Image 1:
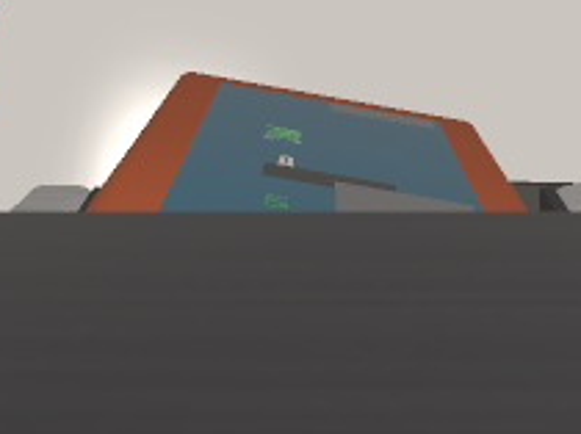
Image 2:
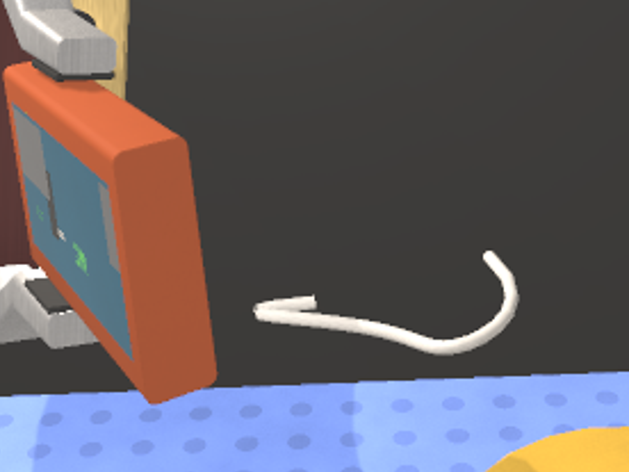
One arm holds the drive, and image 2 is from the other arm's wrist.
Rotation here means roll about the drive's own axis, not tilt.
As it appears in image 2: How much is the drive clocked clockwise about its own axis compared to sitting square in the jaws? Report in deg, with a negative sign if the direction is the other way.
-10
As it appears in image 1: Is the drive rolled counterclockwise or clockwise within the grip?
Clockwise
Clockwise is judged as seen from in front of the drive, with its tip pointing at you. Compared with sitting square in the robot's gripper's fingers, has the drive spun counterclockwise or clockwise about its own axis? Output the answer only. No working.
Counterclockwise
